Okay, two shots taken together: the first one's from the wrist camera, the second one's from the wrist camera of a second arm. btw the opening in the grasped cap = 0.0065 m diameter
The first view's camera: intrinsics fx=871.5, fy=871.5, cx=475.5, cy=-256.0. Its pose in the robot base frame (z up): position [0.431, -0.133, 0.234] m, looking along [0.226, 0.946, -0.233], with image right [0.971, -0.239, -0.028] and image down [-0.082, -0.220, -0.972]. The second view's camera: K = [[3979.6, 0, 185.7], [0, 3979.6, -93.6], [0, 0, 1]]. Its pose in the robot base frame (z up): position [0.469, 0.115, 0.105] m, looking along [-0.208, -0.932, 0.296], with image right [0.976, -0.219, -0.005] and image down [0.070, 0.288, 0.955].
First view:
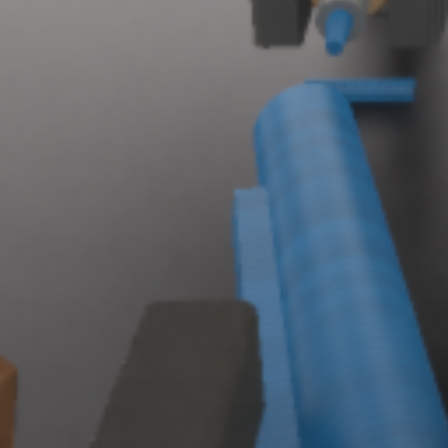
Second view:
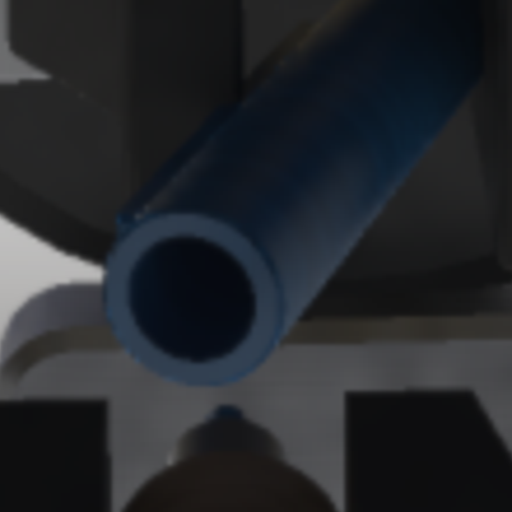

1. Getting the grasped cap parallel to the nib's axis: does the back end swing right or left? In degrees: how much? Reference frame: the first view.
Left, 15 deg

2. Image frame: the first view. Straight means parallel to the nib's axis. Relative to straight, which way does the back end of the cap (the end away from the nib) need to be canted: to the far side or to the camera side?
Far side

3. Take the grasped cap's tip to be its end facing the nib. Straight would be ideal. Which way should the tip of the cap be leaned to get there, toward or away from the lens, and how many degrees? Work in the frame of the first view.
Toward the lens, 9°

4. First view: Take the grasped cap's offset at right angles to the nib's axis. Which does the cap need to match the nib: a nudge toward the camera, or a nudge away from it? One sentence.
It needs a nudge toward the camera.

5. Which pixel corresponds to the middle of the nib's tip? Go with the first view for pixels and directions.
(334, 48)

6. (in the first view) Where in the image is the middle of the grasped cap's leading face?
(303, 127)

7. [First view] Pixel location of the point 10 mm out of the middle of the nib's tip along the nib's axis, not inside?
(319, 113)

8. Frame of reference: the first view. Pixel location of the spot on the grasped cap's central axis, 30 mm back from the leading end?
(363, 413)

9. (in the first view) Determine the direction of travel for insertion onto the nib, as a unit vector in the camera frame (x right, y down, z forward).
[-0.02, -0.28, 0.96]

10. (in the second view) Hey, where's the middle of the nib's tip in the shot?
(226, 421)

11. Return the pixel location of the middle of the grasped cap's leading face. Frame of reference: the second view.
(191, 299)

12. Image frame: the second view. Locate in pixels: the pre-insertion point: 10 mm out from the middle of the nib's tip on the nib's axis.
(224, 326)

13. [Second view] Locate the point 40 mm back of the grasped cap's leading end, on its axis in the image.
(392, 62)

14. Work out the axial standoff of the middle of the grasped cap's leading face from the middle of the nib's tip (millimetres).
10.0 mm

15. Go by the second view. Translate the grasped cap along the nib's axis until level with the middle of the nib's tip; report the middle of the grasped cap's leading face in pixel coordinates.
(192, 393)

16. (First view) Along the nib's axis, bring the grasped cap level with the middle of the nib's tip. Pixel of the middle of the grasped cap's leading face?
(320, 60)

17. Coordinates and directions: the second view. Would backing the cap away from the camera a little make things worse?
No

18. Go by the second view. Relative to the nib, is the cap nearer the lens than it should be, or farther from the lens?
Nearer

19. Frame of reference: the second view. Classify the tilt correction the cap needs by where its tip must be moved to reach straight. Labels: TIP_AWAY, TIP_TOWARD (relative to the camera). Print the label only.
TIP_AWAY

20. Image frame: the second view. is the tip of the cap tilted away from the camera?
no

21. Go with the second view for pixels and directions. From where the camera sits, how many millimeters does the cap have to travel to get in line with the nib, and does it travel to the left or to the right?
1.6 mm, to the right

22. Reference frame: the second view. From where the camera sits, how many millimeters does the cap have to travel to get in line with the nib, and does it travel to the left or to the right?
1.6 mm, to the right
